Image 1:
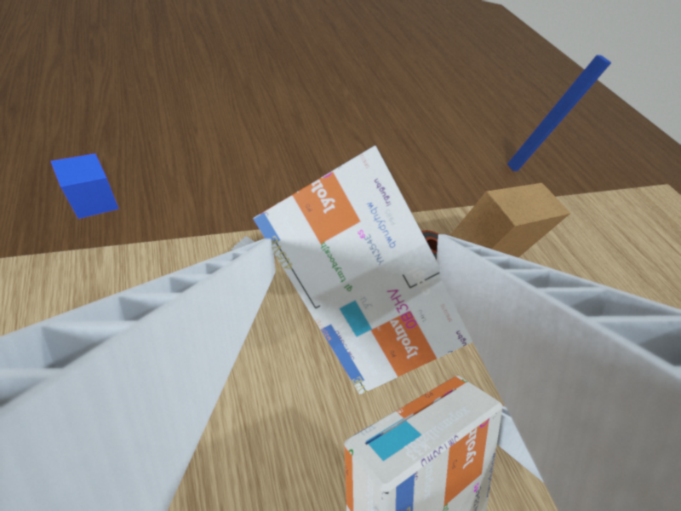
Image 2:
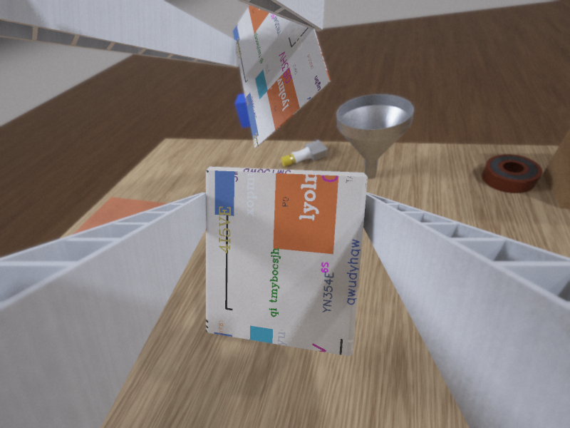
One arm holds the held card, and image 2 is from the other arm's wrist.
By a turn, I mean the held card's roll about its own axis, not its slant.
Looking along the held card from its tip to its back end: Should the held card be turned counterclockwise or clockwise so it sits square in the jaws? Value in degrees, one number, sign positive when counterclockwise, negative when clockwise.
-2

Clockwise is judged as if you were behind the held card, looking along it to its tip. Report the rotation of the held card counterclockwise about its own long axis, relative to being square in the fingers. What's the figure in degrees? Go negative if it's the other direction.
-2

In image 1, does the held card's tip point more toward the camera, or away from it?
away

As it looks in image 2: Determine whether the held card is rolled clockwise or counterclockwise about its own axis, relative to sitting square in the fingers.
counterclockwise
